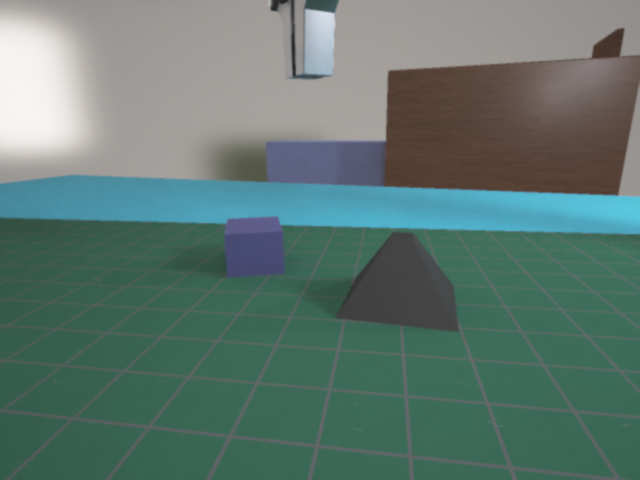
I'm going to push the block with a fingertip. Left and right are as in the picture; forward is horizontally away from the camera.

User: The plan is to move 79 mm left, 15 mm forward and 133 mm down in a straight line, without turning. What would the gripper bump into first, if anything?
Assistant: The block
